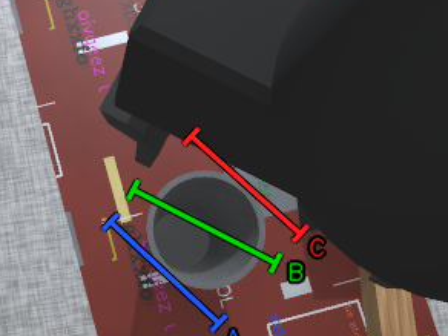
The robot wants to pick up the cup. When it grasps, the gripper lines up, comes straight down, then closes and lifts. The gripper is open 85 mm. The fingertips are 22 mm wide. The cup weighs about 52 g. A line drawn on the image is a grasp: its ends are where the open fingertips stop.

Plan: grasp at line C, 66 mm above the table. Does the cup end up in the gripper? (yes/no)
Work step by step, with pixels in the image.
Open fingertips: (191, 136) and (300, 233)
Way in: clear.
The fingers overlap it by 24 mm from their tips.
They meet a corner or a slope.
That's too steep for friction to hold.
Answer: no
